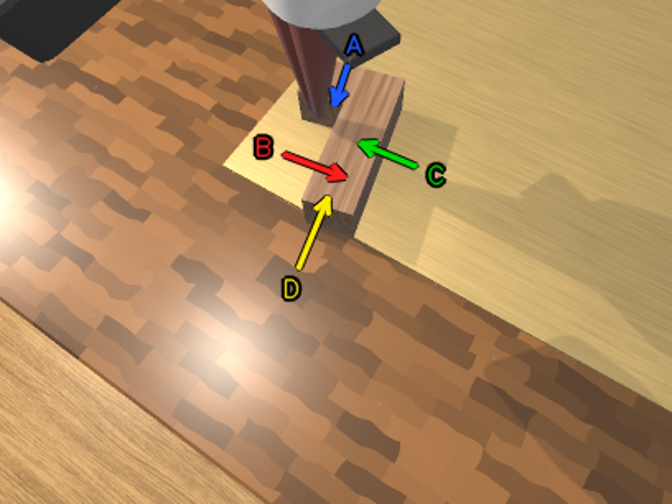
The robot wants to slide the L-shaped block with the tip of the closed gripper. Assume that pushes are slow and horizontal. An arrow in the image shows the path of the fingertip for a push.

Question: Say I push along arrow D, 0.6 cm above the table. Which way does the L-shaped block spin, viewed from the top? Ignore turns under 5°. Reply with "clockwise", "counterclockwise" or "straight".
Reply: straight
